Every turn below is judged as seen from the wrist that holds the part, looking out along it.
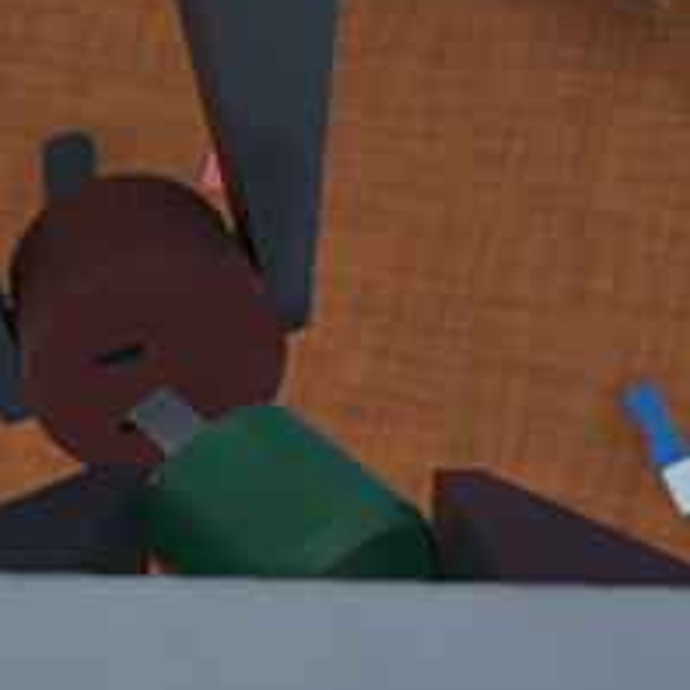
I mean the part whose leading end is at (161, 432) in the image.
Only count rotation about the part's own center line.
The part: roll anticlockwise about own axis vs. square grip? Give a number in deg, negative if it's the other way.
18
